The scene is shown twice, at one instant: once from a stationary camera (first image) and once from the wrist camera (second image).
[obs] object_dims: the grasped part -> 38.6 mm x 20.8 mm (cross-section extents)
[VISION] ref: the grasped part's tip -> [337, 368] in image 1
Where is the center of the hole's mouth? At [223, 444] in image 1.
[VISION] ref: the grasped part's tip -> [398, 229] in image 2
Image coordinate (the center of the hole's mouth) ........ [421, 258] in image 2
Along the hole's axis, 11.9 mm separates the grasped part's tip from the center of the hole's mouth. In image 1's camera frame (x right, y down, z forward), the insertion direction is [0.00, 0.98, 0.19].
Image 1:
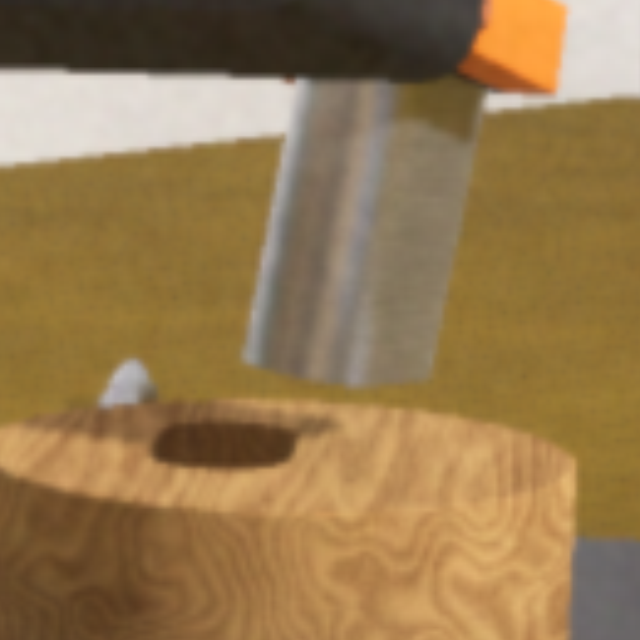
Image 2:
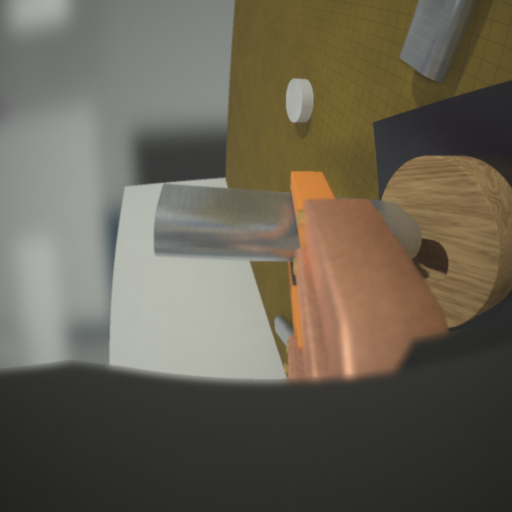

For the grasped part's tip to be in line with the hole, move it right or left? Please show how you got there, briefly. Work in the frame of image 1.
Tip at [337, 368], hole at [223, 444]
Gap along the axis ≈ 11.9 mm
Pushed straight in, it lands at [334, 443]
Its miss has a component of 110.5 px right
Scale that way ≈ 6.5 px/mm
Offset = 110.5 / 6.5 = 17.0 mm
Answer: Left
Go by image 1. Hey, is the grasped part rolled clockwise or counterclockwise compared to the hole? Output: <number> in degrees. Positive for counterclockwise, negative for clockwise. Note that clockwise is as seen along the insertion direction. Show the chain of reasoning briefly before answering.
Across its tip, its midline runs from [278, 352] to [396, 383]
Matched to the hole, that would run from [270, 355] to [404, 380]
So it's rolled about 25° clockwise
Answer: -25
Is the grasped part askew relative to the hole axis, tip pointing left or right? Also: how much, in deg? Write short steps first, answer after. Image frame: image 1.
Tip at [337, 368]
30 mm back along its center line: [374, 178]
If it were straight, that would be at [343, 175]
The difference has a component of 30.9 px right
At about 6.59 px/mm, that's 30.9 / 6.59 = 4.7 mm
Its rear end leans asin(4.7 / 30) = 9° that way, so its tip points left
Answer: Left, 9°
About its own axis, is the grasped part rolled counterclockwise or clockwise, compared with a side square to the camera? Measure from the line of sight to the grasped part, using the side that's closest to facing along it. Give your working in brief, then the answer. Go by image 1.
Across its tip, its midline runs from [278, 352] to [396, 383]
Square to the camera, that would run from [270, 355] to [404, 380]
So it's rolled about 26° clockwise
Answer: Clockwise
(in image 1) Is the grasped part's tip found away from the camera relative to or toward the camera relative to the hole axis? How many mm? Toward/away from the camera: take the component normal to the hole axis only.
Away, 4.2 mm
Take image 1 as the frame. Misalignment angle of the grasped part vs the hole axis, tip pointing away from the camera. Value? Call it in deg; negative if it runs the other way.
-1
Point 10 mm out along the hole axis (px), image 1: [225, 381]
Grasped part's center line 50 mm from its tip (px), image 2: [310, 226]
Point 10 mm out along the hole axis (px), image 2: [408, 261]
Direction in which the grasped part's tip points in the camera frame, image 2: [0.97, 0.07, 0.24]
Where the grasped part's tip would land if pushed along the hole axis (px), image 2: [414, 226]
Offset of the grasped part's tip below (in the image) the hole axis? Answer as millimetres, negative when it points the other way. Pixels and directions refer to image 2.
-17.5
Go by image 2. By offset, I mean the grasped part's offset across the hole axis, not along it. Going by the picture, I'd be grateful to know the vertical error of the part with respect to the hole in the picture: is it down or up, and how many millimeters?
Up, 17.5 mm
